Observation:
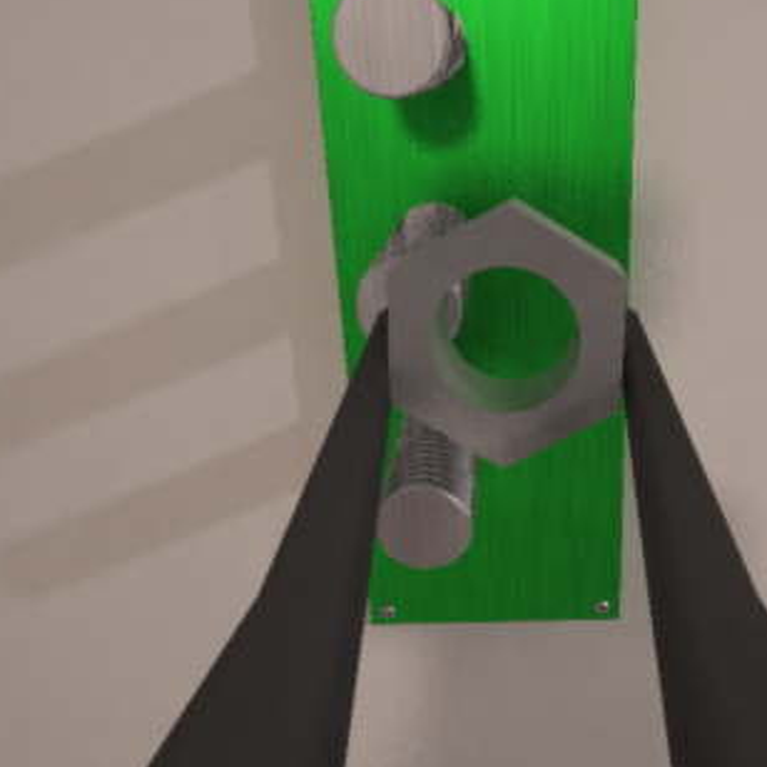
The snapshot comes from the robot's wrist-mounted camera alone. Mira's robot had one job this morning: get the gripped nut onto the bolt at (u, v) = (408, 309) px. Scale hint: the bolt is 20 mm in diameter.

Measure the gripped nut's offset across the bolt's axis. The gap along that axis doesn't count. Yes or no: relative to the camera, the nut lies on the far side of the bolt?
No
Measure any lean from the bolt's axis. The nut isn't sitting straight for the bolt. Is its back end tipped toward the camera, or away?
Toward
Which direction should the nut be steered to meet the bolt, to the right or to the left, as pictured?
It should be steered to the left.
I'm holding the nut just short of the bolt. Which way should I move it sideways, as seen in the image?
Left.
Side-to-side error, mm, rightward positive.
17.1 mm
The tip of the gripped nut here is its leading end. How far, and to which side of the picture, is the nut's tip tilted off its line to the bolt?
4.2° to the right
